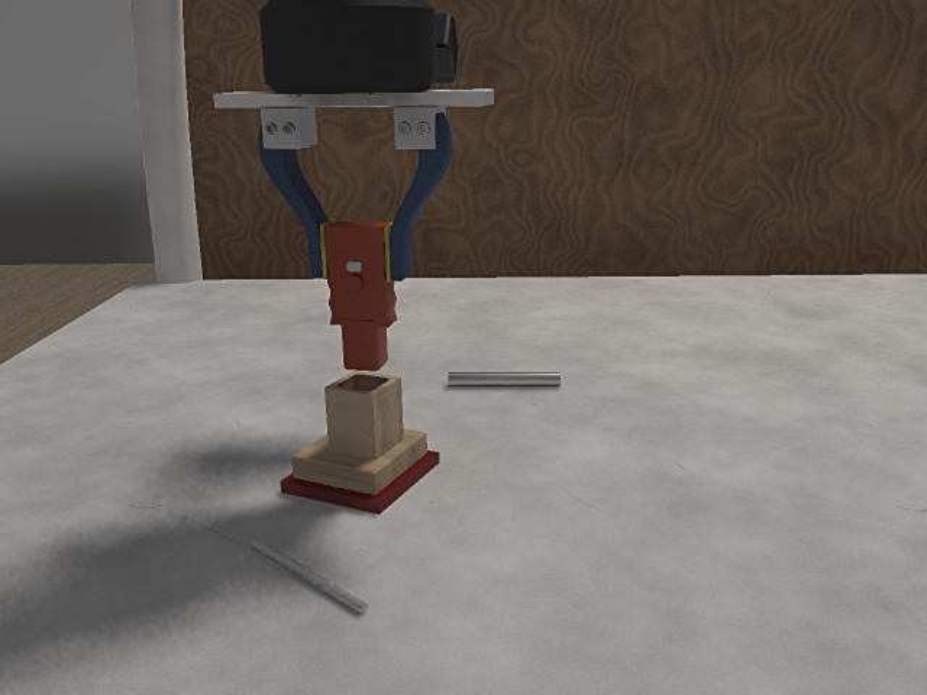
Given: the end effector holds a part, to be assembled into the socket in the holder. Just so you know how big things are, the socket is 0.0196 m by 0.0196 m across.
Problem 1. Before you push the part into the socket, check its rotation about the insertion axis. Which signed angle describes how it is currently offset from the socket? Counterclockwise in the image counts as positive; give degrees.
+13°

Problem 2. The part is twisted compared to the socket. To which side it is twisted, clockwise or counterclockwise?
Counterclockwise

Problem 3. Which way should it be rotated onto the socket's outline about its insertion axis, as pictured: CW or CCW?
CW

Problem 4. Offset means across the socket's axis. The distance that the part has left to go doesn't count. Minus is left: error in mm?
2 mm
